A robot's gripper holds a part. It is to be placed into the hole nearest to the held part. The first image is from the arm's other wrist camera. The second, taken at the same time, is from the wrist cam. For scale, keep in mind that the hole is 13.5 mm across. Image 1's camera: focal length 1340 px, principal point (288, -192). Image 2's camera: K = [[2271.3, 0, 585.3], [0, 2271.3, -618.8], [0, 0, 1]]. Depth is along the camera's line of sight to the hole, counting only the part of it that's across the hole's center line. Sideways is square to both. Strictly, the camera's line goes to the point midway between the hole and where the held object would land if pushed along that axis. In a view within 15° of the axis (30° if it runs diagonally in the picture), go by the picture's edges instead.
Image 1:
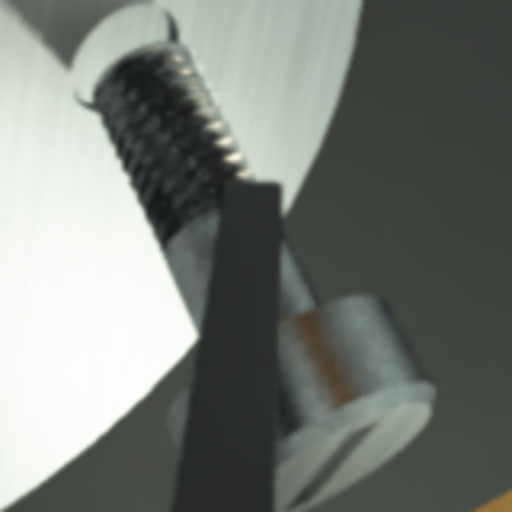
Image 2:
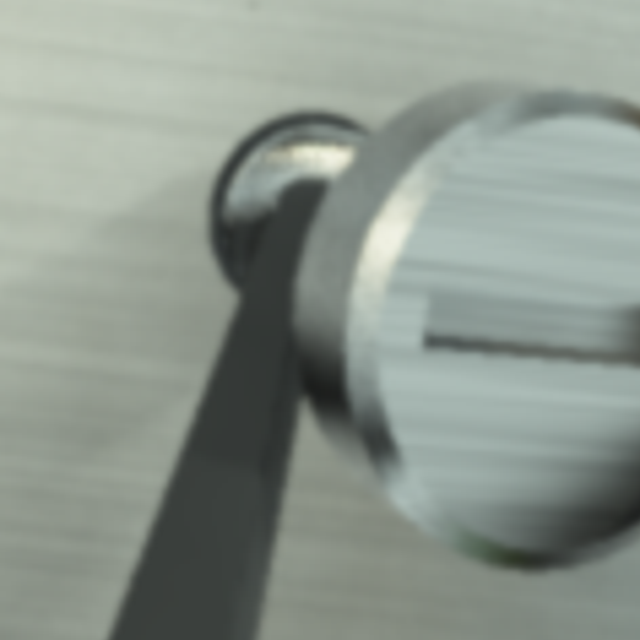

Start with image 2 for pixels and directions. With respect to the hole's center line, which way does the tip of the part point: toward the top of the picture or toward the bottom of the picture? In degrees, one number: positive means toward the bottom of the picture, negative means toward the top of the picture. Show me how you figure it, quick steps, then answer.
Tip at (306, 215)
30 mm back along its center line: (472, 287)
If it were straight, that would be at (300, 220)
The difference has a component of 67.4 px toward the bottom of the picture
At about 19.49 px/mm, that's 67.4 / 19.49 = 3.5 mm
Its tail end leans asin(3.5 / 30) = 7° that way, so its tip points toward the top of the picture
So: -7
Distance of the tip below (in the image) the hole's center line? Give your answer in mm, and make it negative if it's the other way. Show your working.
Tip at (306, 215), hole at (307, 214)
Gap along the axis ≈ 3.2 mm
Pushed straight in, it lands at (306, 214)
Its miss has a component of 0.0 px toward the bottom of the picture
Scale that way ≈ 15.59 px/mm
Offset = 0.0 / 15.59 = 0.0 mm
So: 0.0
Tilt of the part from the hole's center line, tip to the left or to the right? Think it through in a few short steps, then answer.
Tip at (306, 215)
30 mm back along its center line: (472, 287)
If it were straight, that would be at (300, 220)
The difference has a component of 173.9 px to the right
At about 18.25 px/mm, that's 173.9 / 18.25 = 9.5 mm
Its tail end leans asin(9.5 / 30) = 18° that way, so its tip points to the left
So: Left
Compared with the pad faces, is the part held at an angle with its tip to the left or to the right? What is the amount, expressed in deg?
Left, 26°
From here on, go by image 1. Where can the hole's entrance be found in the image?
(126, 59)
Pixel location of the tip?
(141, 74)
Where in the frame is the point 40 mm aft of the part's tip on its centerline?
(312, 432)
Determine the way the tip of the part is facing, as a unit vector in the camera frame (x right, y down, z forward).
[-0.44, -0.68, 0.58]
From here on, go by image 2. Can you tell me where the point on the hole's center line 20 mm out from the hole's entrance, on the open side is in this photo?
(304, 218)
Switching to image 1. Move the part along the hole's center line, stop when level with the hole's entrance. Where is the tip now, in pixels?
(126, 58)
